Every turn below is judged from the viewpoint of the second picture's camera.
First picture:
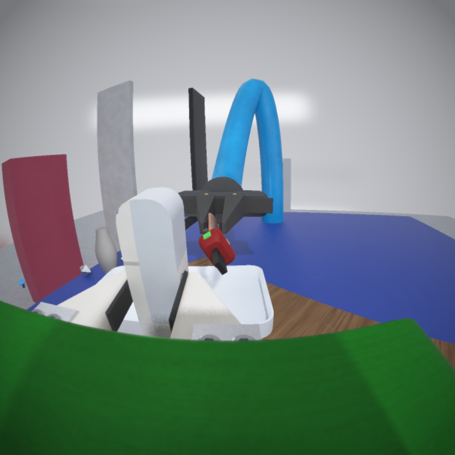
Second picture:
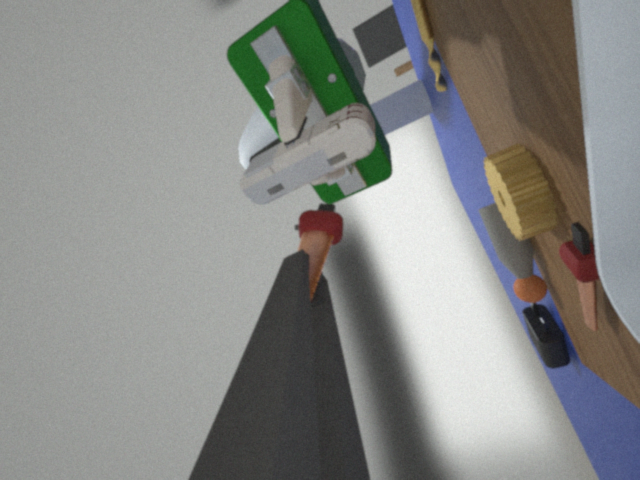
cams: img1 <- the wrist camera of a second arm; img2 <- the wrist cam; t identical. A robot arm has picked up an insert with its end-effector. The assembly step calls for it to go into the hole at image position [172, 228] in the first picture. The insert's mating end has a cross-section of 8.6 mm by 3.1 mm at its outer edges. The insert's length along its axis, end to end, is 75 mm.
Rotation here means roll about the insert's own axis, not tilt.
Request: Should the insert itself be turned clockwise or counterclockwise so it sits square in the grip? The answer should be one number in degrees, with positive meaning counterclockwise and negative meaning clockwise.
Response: 31

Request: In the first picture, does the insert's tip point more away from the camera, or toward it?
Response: toward
